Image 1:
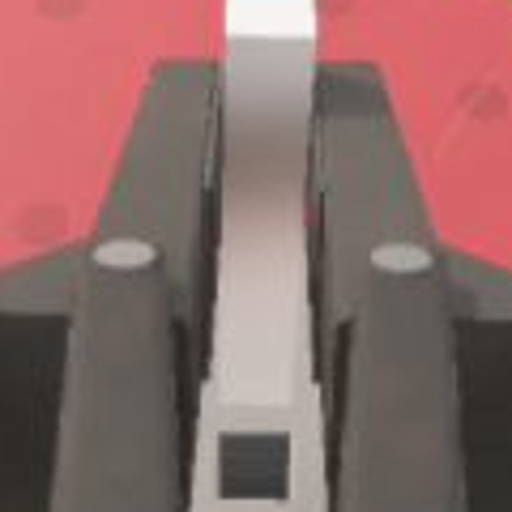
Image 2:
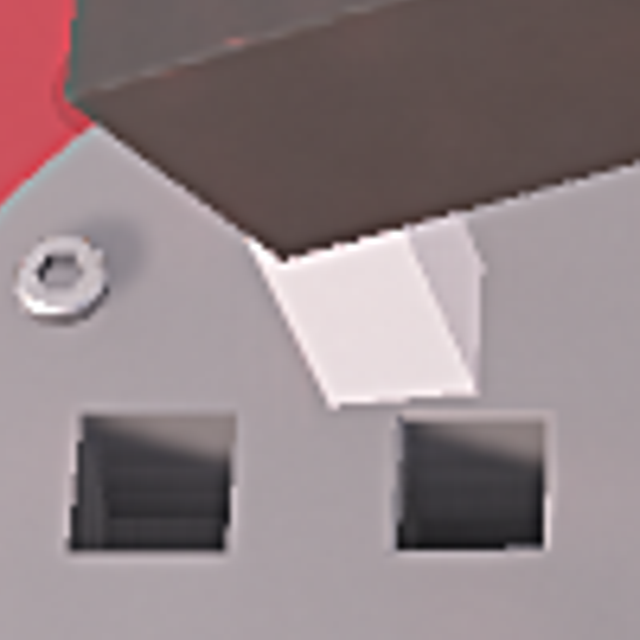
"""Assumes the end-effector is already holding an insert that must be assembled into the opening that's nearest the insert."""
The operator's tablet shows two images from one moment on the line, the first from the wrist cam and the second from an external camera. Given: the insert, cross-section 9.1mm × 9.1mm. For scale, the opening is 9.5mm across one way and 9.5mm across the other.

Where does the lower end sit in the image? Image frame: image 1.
[255, 377]
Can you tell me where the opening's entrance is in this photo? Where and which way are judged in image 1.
[254, 465]
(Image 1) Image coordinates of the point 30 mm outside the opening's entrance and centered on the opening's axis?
[255, 353]
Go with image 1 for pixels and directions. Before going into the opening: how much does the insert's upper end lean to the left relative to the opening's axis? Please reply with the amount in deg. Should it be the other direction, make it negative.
-1
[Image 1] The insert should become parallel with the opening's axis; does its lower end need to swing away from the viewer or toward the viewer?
Away
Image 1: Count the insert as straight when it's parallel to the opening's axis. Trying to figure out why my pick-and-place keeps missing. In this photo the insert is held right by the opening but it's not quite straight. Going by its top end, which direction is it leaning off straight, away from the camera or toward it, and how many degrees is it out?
Away from the camera, 10°
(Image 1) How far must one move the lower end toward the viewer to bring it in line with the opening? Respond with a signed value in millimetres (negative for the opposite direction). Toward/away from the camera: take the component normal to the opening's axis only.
3
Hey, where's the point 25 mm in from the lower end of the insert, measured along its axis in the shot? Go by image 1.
[260, 241]
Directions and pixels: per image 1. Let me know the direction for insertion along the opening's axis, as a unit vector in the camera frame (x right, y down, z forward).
[-0.03, 0.65, 0.76]
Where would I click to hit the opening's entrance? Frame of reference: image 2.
[472, 479]
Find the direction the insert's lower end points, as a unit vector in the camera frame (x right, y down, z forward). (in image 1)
[-0.04, 0.77, 0.64]
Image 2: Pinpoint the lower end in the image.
[408, 336]
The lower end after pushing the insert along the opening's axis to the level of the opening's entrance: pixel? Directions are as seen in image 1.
[254, 446]
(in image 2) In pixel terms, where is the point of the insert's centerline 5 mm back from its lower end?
[389, 295]
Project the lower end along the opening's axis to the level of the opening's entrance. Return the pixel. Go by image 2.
[428, 481]
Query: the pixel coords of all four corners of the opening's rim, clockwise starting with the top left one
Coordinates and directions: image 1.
[220, 433], [289, 434], [289, 498], [218, 498]
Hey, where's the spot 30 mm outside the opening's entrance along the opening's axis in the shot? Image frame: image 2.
[443, 244]
